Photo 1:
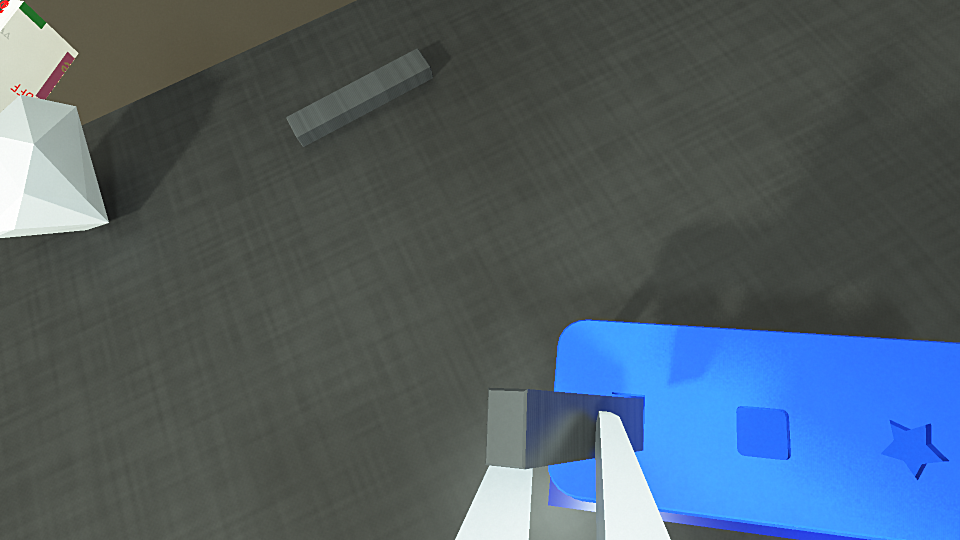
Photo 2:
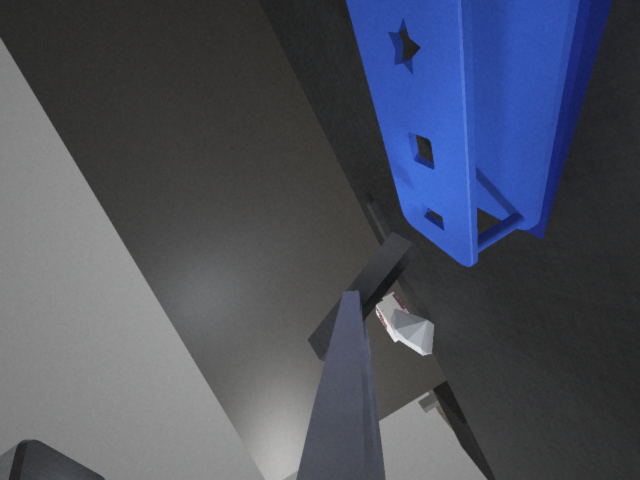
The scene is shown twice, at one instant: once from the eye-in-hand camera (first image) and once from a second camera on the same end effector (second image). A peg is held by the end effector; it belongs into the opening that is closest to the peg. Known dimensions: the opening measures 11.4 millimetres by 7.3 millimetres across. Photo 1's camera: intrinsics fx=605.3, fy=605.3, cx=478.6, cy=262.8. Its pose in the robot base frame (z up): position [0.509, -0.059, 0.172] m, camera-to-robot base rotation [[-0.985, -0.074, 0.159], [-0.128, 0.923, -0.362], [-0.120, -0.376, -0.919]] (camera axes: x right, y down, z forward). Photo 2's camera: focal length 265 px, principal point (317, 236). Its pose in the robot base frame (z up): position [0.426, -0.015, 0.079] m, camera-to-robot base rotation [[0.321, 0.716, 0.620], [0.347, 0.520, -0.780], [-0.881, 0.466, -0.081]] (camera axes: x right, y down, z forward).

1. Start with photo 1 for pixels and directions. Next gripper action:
Swing the peg's tail end 19° right and 7° toward the top of the picture, pivoting on its leading end. Shift the peg 2.9 mm toward the top of the picture. Then push it straight in.
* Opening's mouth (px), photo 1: (627, 418)
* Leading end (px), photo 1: (629, 423)
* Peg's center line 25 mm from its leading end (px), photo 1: (583, 424)
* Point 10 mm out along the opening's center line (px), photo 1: (628, 411)
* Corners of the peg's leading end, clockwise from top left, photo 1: (614, 397), (643, 398), (644, 450), (615, 448)
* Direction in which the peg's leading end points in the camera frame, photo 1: [0.52, 0.21, 0.83]
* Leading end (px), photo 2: (406, 239)
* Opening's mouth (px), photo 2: (432, 216)
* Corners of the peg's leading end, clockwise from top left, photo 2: (393, 230), (413, 241), (420, 249), (400, 238)
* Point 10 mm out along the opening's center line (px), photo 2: (409, 231)
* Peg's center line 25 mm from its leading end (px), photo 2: (363, 294)
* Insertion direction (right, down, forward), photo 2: [0.85, -0.53, 0.03]
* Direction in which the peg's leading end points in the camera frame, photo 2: [0.61, -0.79, -0.04]
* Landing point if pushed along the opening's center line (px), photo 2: (437, 220)
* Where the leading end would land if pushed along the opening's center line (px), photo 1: (627, 432)
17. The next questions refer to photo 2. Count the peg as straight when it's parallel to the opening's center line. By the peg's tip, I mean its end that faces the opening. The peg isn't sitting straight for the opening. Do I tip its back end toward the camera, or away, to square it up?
Toward
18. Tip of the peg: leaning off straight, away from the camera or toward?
Toward
